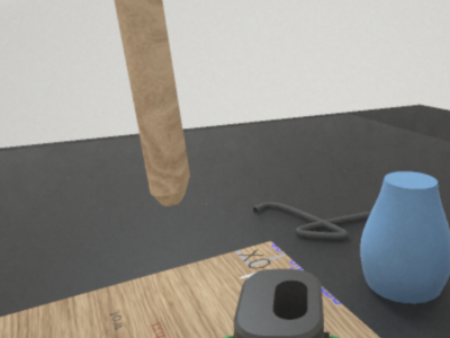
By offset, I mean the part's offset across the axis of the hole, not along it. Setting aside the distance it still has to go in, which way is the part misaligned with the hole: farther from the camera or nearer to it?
Farther

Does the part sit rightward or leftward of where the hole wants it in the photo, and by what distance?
Leftward, 28.2 mm

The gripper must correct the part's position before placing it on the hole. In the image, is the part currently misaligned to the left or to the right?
To the left

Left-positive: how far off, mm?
28.2 mm

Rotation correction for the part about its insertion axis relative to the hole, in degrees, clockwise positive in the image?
+4

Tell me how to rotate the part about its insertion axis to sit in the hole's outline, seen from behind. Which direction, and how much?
Clockwise, 4 degrees

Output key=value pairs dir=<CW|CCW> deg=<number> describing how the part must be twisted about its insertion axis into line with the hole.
dir=CW deg=4

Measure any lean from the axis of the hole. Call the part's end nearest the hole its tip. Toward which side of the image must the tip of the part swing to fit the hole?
Left

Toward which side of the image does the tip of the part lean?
Right
